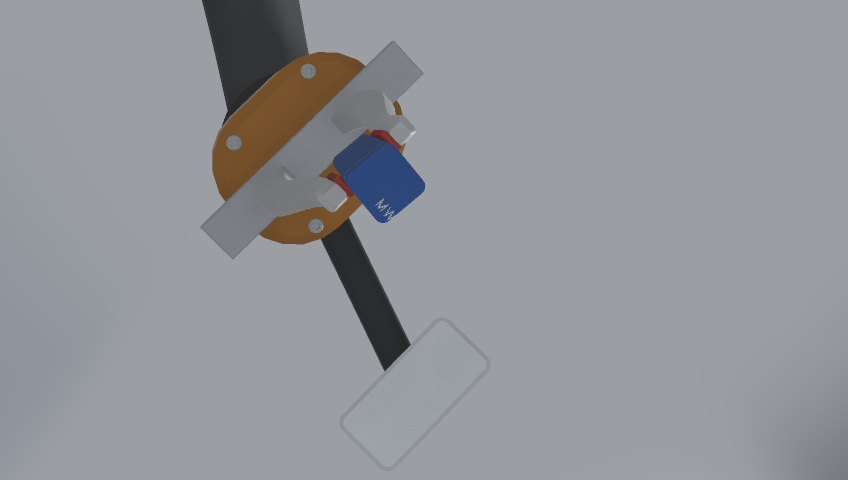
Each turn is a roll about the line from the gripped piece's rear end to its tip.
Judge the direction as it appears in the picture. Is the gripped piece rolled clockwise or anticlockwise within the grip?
Clockwise
